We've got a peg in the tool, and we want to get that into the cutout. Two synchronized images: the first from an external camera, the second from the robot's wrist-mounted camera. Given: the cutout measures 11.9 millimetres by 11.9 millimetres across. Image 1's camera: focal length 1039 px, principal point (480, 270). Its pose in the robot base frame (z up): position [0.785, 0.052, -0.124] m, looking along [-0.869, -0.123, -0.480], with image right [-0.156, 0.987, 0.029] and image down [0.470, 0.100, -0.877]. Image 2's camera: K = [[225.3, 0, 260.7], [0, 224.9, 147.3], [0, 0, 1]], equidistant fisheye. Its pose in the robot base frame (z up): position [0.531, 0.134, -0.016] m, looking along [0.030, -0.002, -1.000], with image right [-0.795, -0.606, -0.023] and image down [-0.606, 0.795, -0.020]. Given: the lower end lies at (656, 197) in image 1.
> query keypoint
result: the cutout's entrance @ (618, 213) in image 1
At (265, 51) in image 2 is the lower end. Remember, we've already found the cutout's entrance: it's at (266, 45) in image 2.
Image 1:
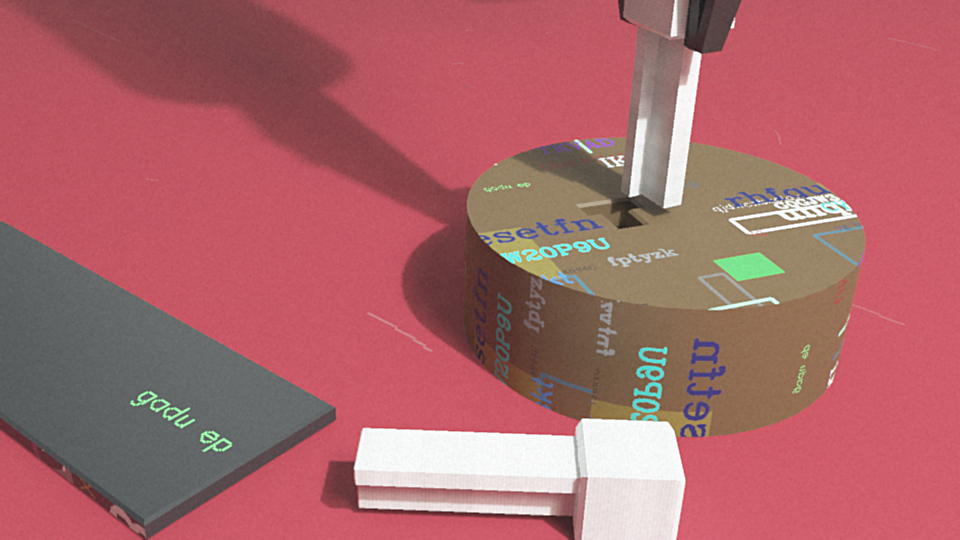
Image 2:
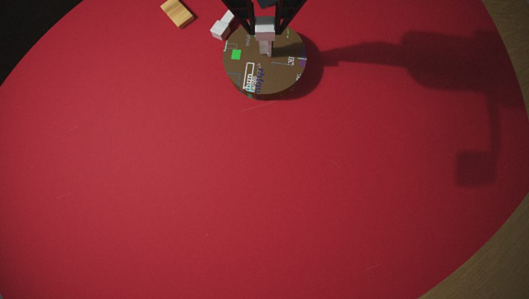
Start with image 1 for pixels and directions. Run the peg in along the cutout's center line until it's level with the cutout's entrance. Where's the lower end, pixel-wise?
(654, 208)

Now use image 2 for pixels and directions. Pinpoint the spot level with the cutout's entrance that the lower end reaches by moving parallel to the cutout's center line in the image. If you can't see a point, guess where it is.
(265, 53)

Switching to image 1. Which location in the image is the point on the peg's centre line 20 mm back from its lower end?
(667, 104)

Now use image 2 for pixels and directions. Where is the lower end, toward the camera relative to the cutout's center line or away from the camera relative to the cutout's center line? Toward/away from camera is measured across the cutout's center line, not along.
Toward

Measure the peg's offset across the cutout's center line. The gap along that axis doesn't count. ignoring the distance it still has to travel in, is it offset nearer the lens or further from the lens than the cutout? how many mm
nearer the lens, 8.1 mm

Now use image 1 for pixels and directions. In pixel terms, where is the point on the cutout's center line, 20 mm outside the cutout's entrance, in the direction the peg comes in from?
(628, 120)

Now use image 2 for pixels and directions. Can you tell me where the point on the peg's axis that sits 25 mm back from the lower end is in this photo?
(265, 39)

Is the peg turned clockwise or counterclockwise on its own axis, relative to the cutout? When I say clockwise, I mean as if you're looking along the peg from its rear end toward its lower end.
Counterclockwise

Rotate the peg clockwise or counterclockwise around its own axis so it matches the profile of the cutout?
Clockwise

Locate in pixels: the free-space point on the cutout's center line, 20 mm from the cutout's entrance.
(266, 35)

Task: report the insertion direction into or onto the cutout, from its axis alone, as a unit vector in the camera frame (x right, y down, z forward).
[0.02, 0.02, 1.00]
